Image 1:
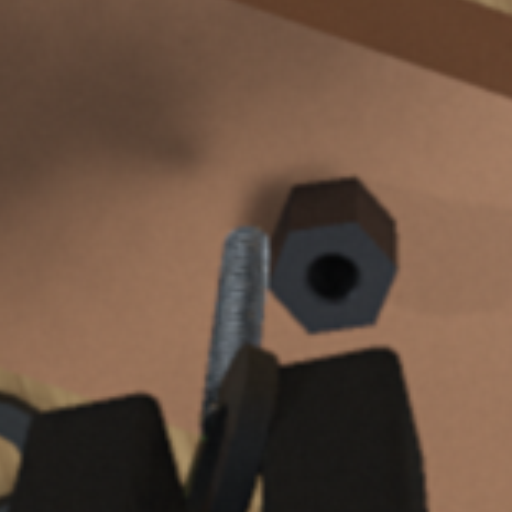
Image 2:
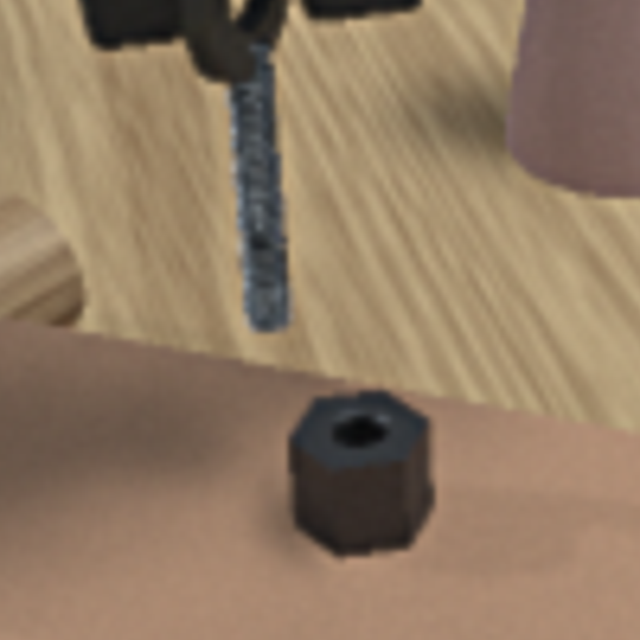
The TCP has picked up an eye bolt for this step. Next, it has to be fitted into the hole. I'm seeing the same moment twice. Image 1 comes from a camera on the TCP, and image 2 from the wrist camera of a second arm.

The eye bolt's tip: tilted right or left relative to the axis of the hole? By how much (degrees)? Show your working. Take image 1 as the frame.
Tip at (246, 245)
30 mm back along its center line: (223, 454)
If it were straight, that would be at (223, 454)
The difference has a component of 0.0 px left
At about 14.48 px/mm, that's 0.0 / 14.48 = 0.0 mm
Its tail end leans asin(0.0 / 30) = 0° that way
Final answer: 0°
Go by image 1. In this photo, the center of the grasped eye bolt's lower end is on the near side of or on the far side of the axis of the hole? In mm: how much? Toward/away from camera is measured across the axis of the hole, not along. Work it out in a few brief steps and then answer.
Image 1: tip at (246, 245), hole at (332, 279)
Image 2: tip at (269, 322), hole at (358, 428)
Let g be the gap along the axis, d the offset away from image 1's camera, and s the offset to the right in image 1
s ≈ -7.6 mm
In image 1 it looks -2.6 mm out along the axis: 0.48 g + 0.87 d + 0.04 s = -2.6
In image 2 it looks 9.2 mm out along the axis: 0.81 g - 0.58 d - 0.06 s = 9.2
Solving: g = 6.4 mm, d = -6.2 mm
Final answer: near side, 6.2 mm
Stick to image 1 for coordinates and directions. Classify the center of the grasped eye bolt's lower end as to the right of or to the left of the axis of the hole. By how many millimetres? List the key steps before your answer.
Tip at (246, 245), hole at (332, 279)
Gap along the axis ≈ 6.3 mm
Pushed straight in, it lands at (250, 210)
Its miss has a component of 86.0 px left
Scale that way ≈ 11.35 px/mm
Offset = 86.0 / 11.35 = 7.6 mm
Final answer: left, 7.6 mm
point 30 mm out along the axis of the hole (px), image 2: (339, 111)
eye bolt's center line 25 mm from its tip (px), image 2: (248, 57)
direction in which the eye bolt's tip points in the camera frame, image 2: [0.07, 0.85, 0.52]
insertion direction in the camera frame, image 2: [0.07, 0.85, 0.52]
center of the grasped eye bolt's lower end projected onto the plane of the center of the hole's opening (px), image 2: (273, 384)
